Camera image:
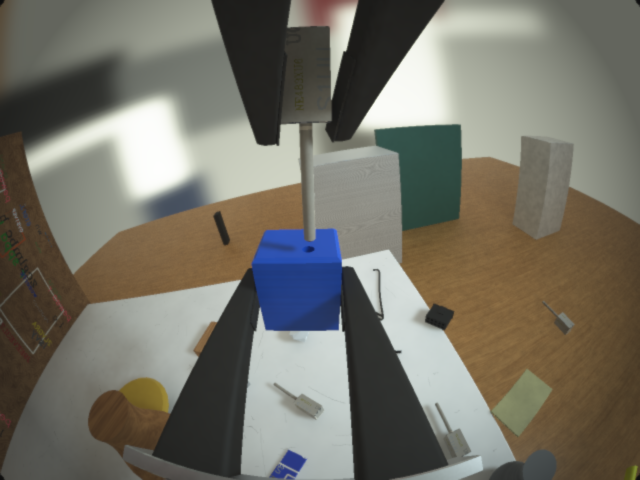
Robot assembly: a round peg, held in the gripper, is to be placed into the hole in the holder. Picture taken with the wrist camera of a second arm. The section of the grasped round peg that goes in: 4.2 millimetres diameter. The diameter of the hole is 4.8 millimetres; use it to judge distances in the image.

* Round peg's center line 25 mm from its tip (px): (307, 171)
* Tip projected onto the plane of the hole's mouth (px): (310, 251)
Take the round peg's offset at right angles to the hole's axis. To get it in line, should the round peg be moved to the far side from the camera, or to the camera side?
To the far side from the camera, 2 mm.
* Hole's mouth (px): (308, 249)
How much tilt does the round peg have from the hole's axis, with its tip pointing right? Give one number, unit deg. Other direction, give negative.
0
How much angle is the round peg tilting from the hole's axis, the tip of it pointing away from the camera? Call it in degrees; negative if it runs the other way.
-1
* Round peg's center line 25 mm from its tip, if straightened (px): (307, 171)
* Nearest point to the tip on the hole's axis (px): (307, 237)
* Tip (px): (309, 239)
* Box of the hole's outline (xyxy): [302, 246, 314, 252]
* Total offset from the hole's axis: 2 mm
